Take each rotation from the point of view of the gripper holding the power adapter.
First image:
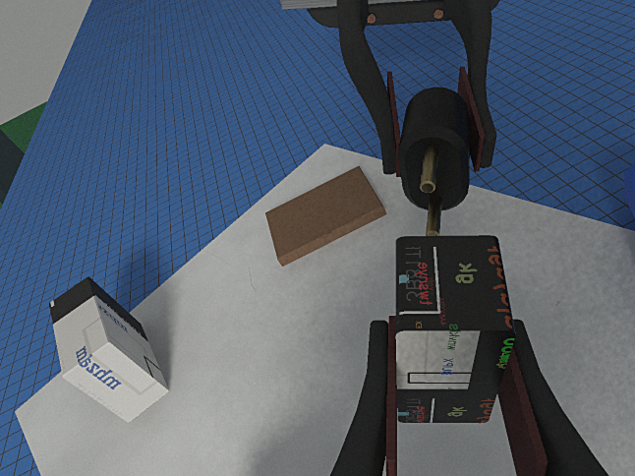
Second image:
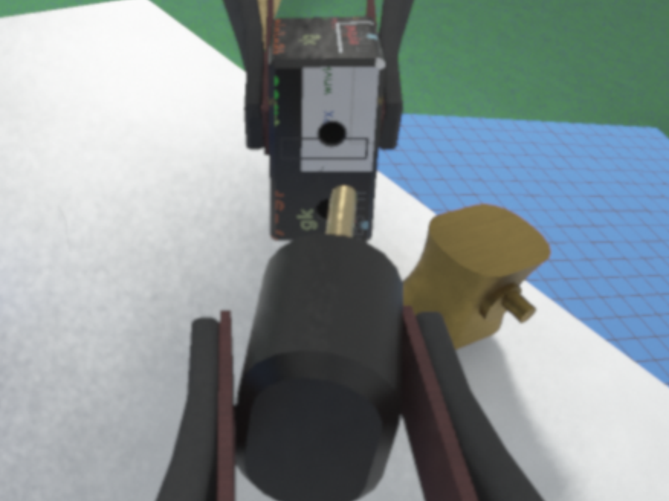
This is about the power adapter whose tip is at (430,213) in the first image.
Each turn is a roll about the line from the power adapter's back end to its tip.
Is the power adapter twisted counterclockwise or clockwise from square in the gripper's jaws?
Clockwise

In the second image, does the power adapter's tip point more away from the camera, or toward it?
Away
